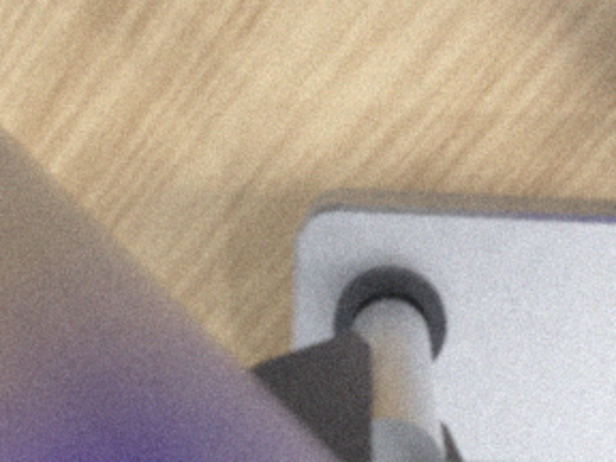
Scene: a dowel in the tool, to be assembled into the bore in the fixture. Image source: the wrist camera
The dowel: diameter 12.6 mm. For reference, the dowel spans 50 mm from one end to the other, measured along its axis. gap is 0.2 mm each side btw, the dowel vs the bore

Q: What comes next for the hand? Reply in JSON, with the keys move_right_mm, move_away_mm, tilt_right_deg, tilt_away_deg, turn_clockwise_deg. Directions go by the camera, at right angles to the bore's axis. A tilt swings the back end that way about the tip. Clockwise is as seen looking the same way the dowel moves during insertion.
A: {"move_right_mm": 0.1, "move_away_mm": -0.1, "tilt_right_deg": 0, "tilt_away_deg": 0, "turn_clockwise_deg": 0}
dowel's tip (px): [389, 337]
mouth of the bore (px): [390, 327]
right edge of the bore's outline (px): [428, 327]
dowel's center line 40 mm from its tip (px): [388, 434]
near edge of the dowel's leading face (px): [389, 300]
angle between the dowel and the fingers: 0°
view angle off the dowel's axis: 17°
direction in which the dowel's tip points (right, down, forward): [0.02, -0.32, 0.95]
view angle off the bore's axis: 16°
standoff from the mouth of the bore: 5.2 mm
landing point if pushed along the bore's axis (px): [389, 328]
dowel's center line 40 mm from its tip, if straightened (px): [390, 436]
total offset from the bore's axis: 0.2 mm
